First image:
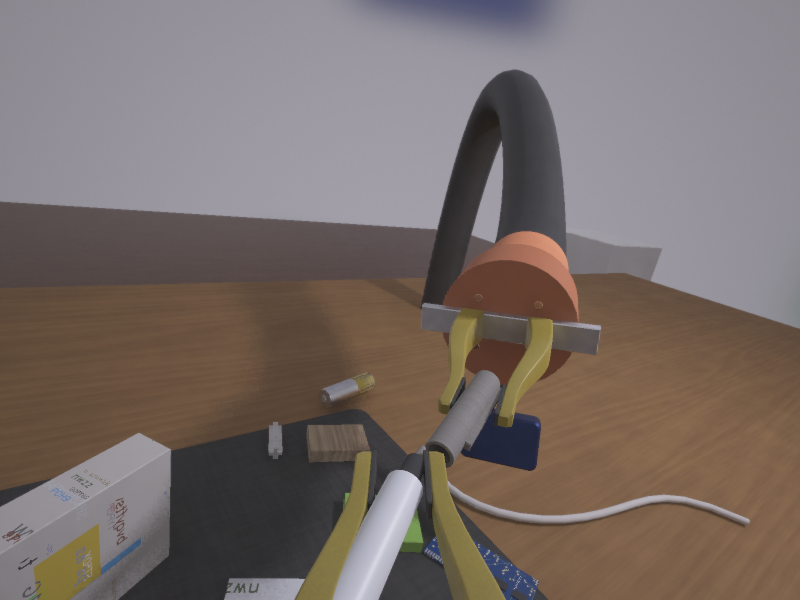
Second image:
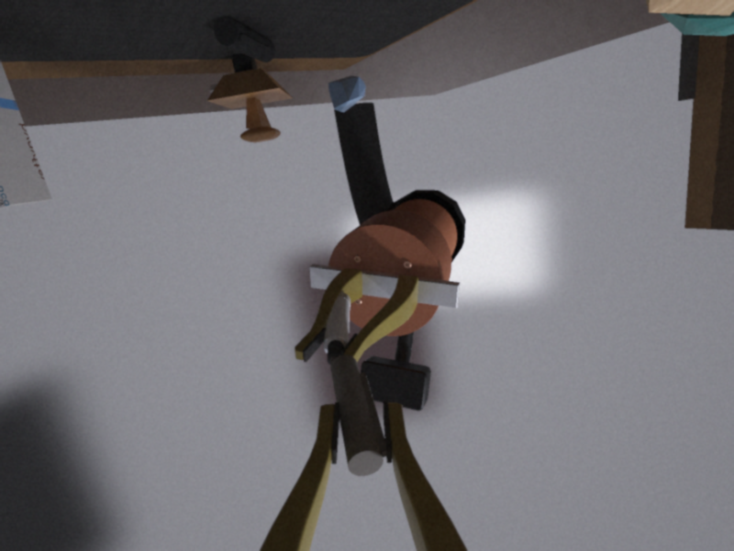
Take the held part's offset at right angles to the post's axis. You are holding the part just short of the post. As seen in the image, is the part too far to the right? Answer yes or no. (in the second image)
Yes

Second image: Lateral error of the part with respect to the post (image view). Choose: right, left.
Right

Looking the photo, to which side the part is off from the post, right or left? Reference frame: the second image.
Right

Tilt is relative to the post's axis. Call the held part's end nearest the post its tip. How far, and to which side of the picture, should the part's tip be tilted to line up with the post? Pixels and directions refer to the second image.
10° to the right

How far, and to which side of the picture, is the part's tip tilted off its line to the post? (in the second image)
10° to the left

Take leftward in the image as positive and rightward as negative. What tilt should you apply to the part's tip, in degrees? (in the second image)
-10°

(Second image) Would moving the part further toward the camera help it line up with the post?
No

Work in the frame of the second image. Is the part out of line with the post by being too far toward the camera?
Yes

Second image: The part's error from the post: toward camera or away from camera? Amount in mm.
Toward camera, 4.9 mm.

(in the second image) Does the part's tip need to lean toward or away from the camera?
It needs to lean away from the camera.

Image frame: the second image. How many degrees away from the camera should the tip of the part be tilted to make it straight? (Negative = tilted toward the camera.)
4°

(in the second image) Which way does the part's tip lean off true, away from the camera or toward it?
Toward
